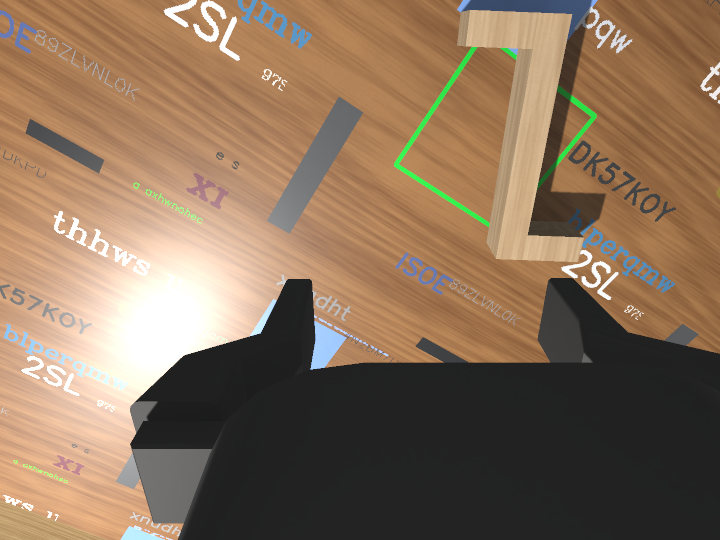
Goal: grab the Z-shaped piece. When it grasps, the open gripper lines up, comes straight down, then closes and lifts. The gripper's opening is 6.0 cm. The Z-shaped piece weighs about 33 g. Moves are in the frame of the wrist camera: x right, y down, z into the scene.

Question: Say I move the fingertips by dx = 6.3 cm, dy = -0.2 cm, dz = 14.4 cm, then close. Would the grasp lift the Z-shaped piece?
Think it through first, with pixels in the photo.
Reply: Open fingertips: [450, 285] and [557, 285]
Their height above the table: 1.4 cm
Way in: clear.
Between the pads: nothing. They close 0.9 cm to the side of it.
Answer: No
